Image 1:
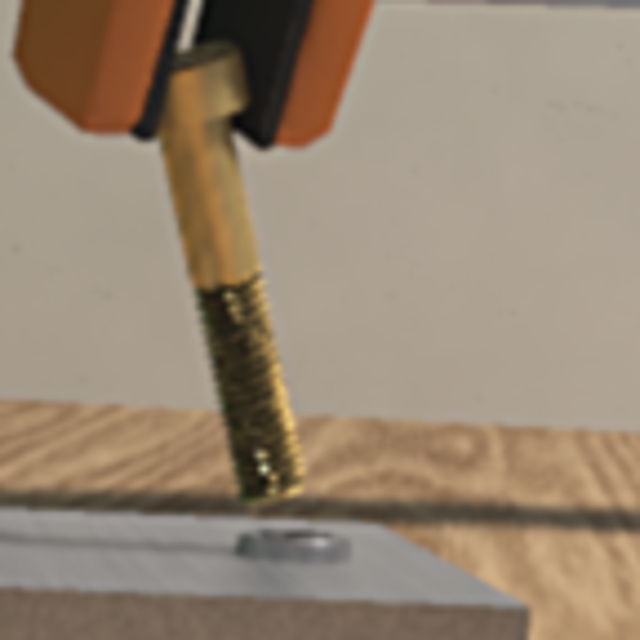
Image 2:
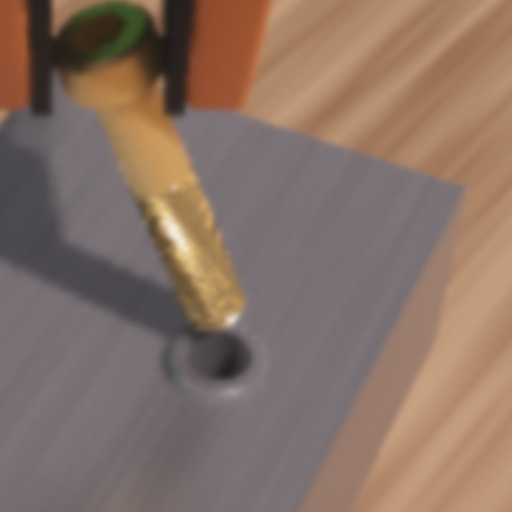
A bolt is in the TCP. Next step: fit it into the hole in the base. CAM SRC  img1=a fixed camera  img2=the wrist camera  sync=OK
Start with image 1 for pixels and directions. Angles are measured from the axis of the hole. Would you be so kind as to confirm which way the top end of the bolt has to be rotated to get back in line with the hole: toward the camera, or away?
Away
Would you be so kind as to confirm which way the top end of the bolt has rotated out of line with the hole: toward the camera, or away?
Toward
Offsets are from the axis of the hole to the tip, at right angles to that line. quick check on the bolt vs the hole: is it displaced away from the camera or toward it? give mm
away from the camera, 2.6 mm
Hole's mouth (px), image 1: [295, 534]
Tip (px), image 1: [272, 493]
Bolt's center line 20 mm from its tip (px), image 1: [220, 249]
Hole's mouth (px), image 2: [217, 354]
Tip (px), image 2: [215, 307]
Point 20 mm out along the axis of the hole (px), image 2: [229, 201]
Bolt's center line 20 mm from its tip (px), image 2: [152, 158]
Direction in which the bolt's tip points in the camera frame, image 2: [0.35, 0.72, 0.60]
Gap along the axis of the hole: 2.9 mm
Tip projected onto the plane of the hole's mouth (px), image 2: [214, 328]
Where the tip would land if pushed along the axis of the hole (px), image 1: [270, 530]
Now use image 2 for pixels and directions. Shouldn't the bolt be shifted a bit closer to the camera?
Yes
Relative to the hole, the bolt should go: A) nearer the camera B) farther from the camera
A
